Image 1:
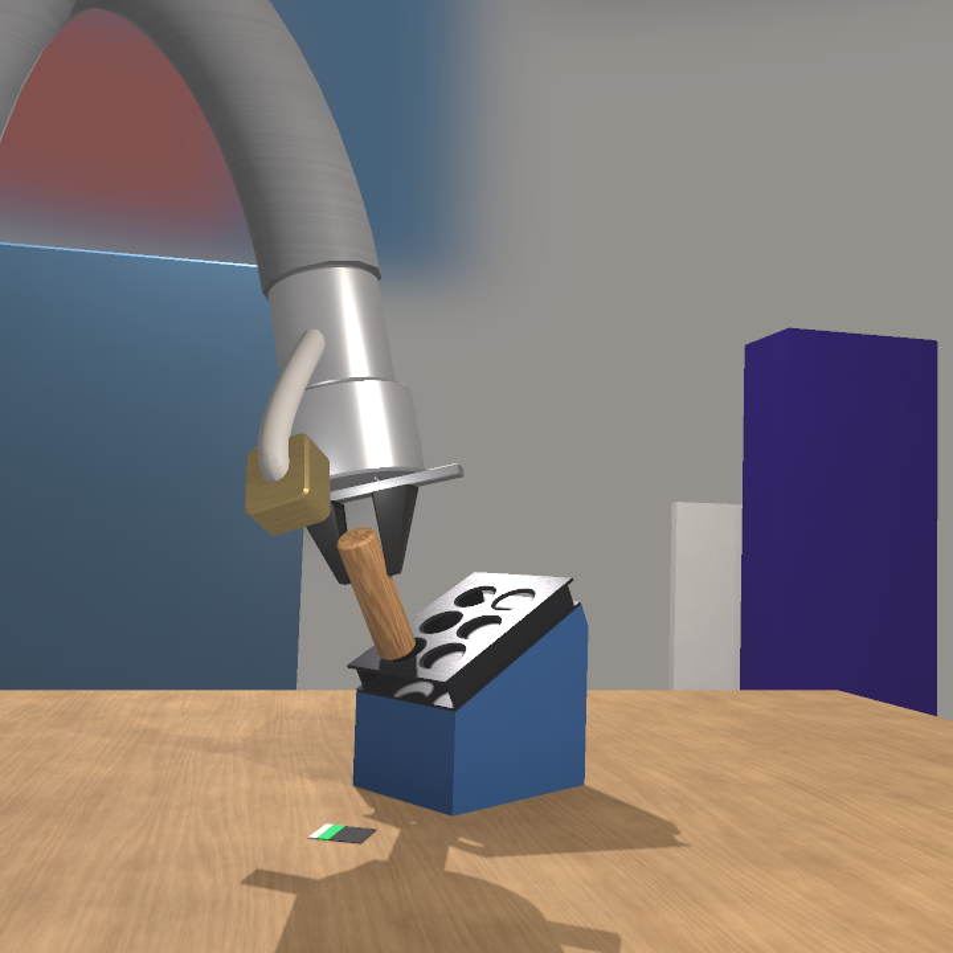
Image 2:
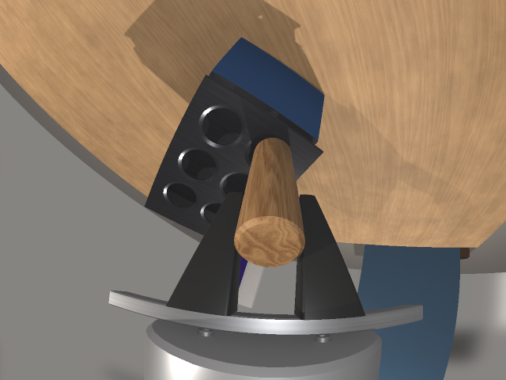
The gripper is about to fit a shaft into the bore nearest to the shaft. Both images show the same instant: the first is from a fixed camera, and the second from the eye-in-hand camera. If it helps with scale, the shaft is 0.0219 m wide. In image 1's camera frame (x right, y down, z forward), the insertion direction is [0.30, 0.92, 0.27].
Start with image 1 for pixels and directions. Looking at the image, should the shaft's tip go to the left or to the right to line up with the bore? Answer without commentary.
right
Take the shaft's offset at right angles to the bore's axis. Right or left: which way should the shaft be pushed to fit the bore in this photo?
It should be pushed to the right.
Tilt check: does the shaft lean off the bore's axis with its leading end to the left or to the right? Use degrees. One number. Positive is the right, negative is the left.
0
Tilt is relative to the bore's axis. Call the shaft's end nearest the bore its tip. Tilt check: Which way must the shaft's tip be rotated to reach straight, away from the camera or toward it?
The tip must be rotated 8° toward the camera.
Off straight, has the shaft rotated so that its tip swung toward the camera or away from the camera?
Away from the camera
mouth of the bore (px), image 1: x=404, y=649
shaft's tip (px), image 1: x=397, y=649
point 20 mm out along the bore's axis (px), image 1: x=392, y=618
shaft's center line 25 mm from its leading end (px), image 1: x=383, y=612
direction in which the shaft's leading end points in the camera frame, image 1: [0.27, 0.88, 0.40]
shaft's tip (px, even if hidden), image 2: x=272, y=154
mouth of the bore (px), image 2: x=266, y=154
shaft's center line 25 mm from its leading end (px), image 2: x=272, y=173
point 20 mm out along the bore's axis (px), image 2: x=267, y=173
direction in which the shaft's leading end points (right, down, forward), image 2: [0.09, -0.51, 0.85]
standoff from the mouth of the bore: 1.4 mm
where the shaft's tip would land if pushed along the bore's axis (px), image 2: x=272, y=153
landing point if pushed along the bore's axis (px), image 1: x=398, y=651
